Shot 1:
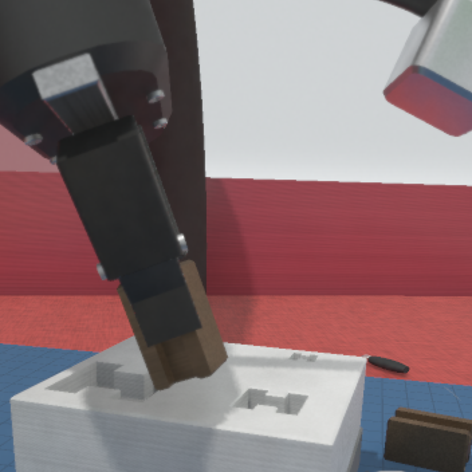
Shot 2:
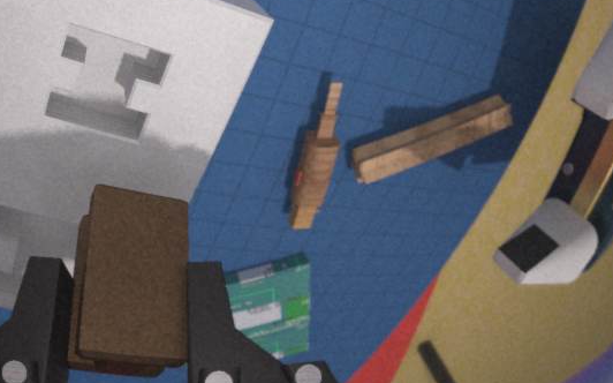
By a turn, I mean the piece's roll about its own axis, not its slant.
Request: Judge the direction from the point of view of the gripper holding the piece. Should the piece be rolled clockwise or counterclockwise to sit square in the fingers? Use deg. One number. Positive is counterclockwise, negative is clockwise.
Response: +20
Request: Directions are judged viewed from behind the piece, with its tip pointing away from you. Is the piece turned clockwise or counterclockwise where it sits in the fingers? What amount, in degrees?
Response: 20 degrees clockwise
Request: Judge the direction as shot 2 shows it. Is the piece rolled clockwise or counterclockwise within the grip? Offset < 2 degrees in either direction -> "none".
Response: clockwise
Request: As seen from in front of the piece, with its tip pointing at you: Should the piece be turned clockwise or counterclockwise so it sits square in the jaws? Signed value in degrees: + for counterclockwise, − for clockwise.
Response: -20
